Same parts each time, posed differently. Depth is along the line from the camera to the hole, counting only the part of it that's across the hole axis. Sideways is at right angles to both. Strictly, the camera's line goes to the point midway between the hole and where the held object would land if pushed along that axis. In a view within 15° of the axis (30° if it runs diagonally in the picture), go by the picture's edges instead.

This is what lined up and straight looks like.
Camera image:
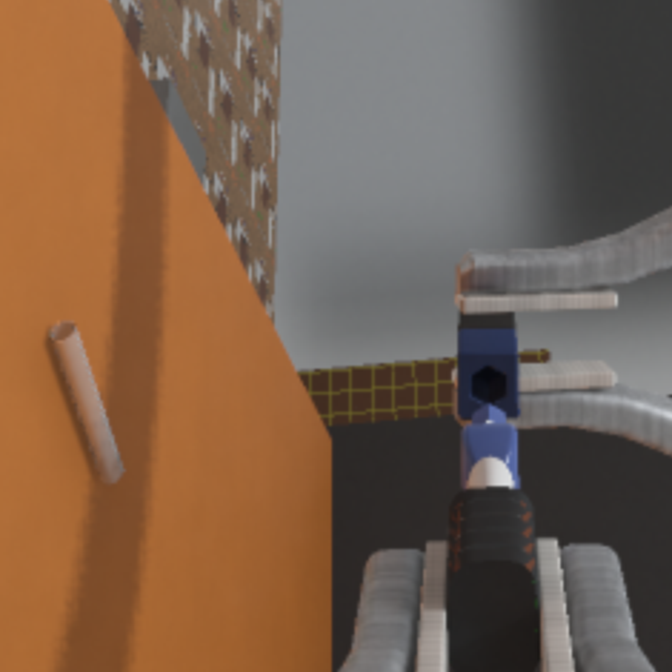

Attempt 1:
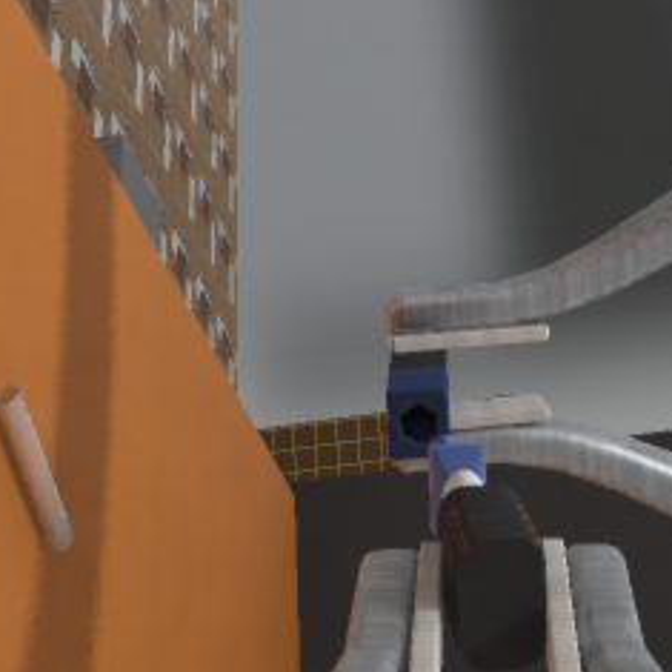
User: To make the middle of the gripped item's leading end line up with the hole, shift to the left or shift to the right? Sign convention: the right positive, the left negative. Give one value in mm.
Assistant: -3.5

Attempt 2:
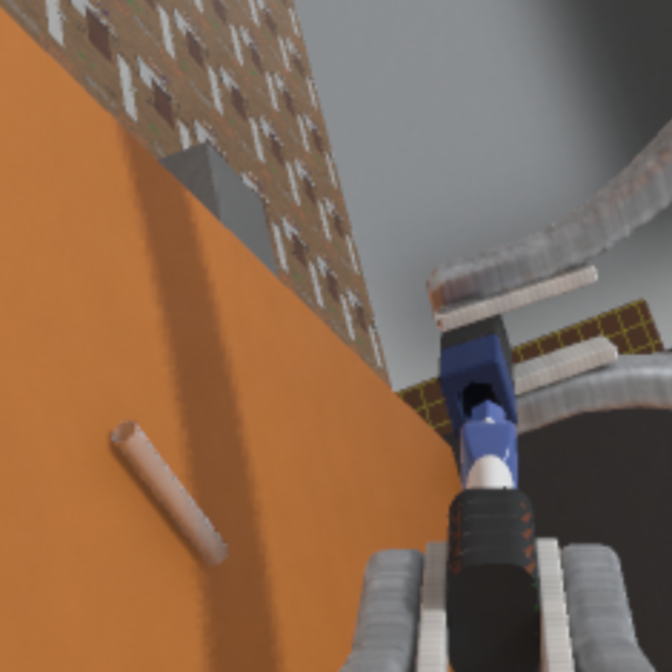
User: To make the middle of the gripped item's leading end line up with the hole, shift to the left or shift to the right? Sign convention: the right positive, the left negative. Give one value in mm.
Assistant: -1.3

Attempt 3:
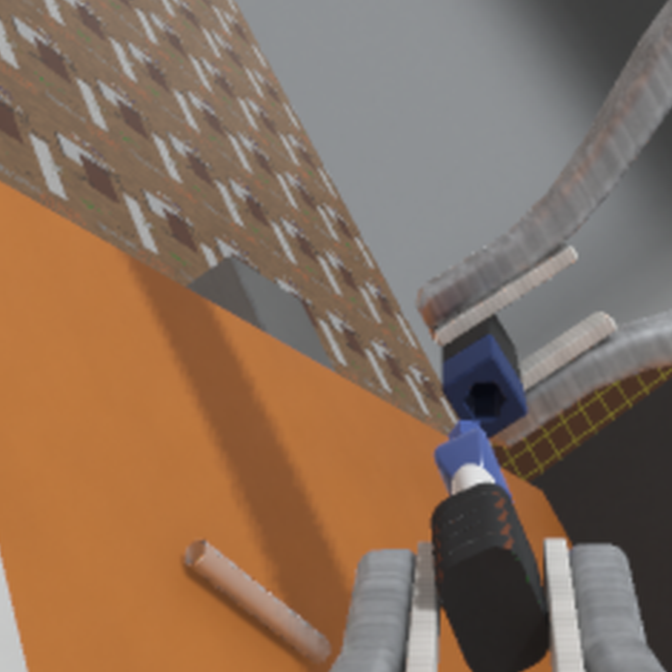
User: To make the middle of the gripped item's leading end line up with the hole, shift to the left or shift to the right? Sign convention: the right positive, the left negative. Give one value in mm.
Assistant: 2.9

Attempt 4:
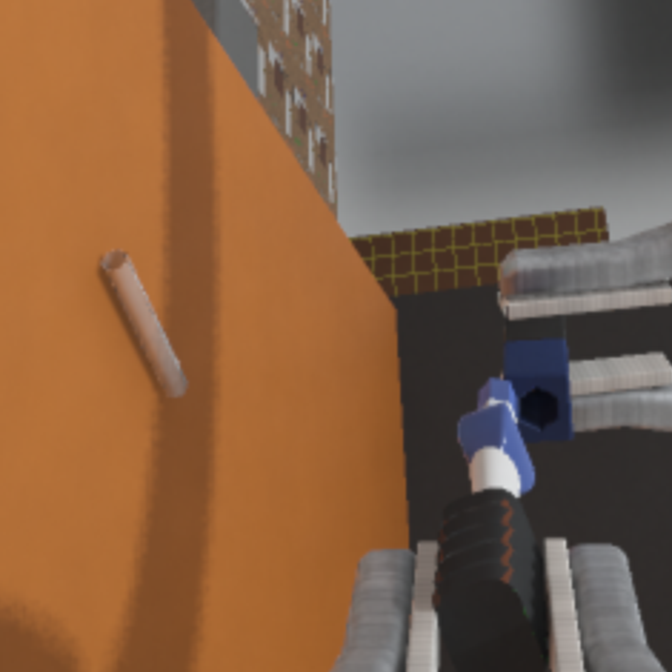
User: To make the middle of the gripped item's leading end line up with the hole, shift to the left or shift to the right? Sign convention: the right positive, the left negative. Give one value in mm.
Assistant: 5.4

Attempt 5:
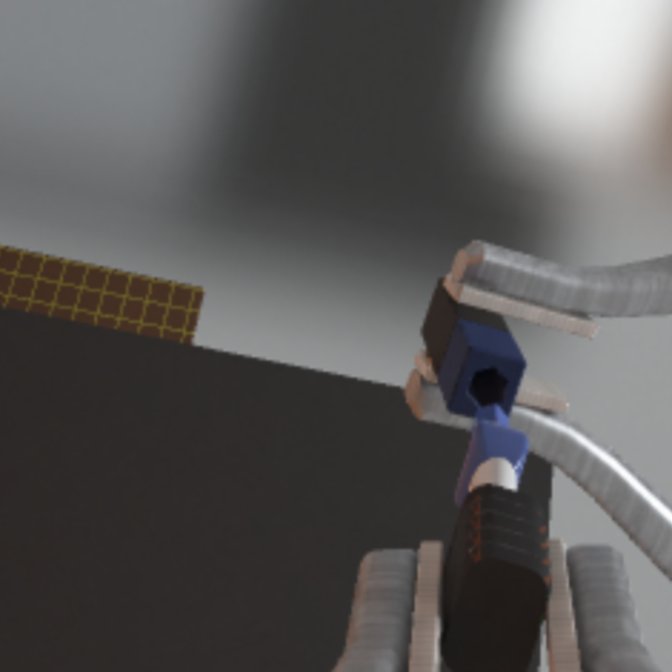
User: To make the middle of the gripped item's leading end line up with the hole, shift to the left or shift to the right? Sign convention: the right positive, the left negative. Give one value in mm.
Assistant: 1.4

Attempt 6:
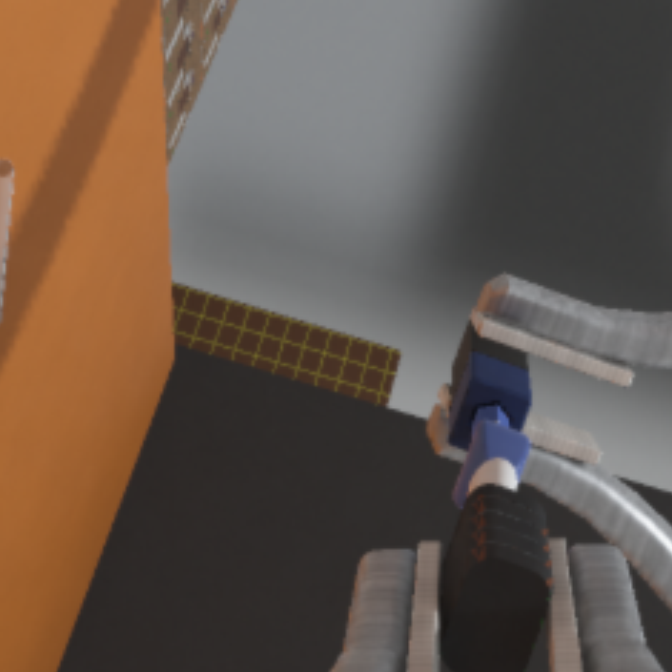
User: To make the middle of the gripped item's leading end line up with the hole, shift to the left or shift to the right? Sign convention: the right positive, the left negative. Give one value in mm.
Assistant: 0.0

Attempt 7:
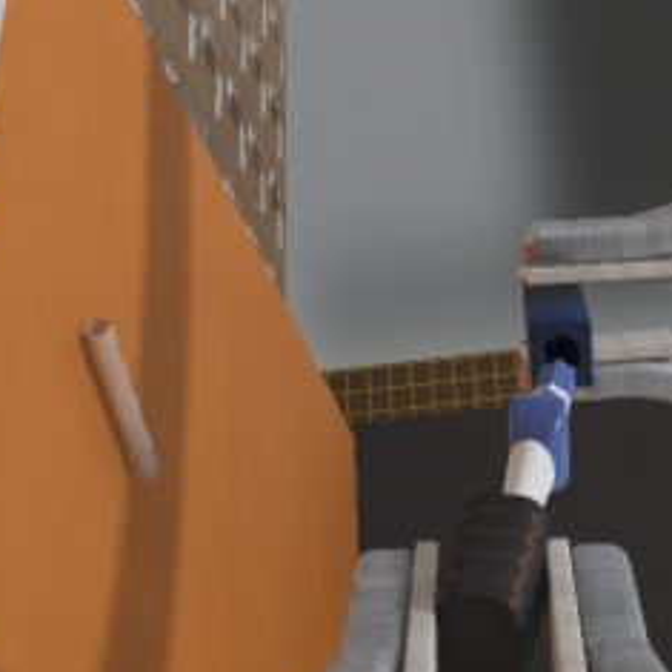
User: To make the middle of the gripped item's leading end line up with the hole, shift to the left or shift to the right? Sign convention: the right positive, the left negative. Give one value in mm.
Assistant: 0.9
